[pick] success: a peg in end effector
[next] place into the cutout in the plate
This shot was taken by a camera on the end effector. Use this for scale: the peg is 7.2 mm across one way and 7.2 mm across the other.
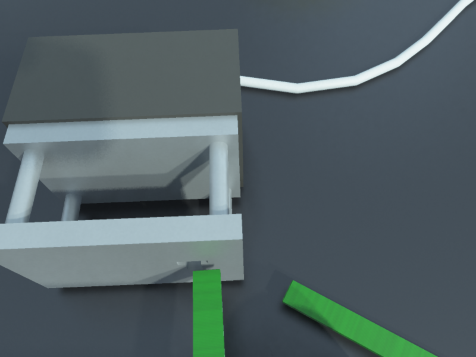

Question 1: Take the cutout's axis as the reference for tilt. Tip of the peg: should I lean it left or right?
Right.
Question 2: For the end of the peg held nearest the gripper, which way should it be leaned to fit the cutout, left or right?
left
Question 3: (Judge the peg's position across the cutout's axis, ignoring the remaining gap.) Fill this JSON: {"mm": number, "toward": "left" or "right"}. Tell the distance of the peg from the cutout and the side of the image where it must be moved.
{"mm": 4, "toward": "left"}
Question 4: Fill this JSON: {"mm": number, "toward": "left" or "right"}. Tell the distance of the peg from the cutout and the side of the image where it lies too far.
{"mm": 4, "toward": "right"}
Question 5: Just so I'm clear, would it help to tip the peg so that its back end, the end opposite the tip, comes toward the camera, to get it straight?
No
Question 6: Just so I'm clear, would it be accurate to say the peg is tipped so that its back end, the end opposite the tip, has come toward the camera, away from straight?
Yes
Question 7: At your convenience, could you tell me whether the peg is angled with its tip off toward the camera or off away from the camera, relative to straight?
Away
